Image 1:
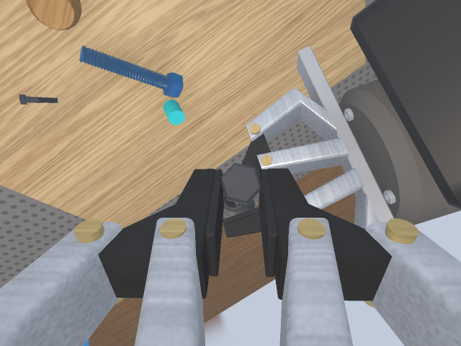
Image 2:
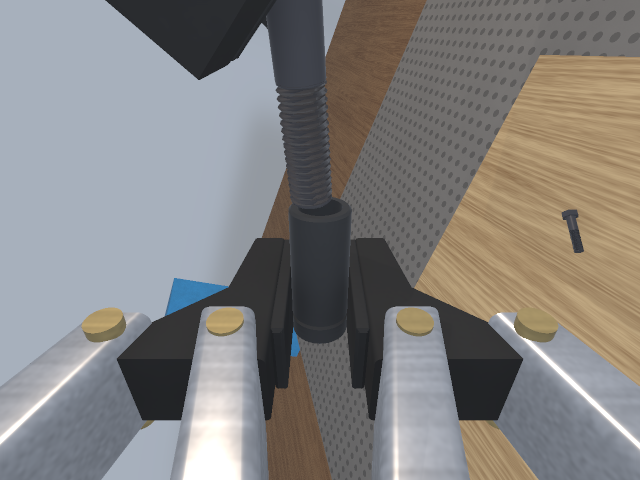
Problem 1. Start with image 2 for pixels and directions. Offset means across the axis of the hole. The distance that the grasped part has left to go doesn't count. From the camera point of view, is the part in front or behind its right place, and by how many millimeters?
In front, 3.4 mm

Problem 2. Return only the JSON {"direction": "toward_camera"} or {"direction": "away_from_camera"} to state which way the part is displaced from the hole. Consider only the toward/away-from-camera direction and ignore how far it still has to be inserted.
{"direction": "toward_camera"}

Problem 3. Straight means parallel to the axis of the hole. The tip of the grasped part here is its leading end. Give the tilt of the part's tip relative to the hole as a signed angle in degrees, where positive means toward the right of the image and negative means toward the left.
+3.8°

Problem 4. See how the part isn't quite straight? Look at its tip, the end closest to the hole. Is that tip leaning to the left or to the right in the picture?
Right

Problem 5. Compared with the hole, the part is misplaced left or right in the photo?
Left

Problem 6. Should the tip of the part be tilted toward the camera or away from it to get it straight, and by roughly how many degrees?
Toward the camera, 10.7°

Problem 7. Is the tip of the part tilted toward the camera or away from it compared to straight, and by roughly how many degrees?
Away from the camera, 10.7°
